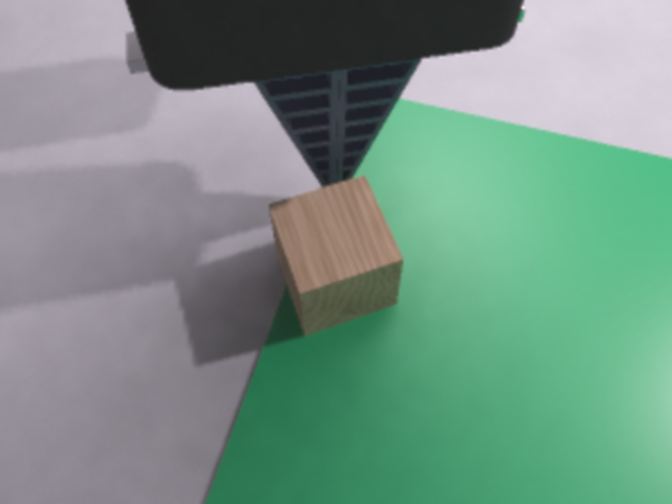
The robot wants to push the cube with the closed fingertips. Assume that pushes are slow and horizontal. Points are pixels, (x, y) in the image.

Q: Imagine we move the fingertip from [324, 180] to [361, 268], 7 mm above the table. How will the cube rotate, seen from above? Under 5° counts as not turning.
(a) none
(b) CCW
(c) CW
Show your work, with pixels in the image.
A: In the image, it goes mostly down.
The center of mass is at [334, 256]. Projected to the push's height, it's at [335, 271].
The push's line passes right of the center of mass.
Pushing down, right of the center of mass, turns it clockwise.
Answer: c
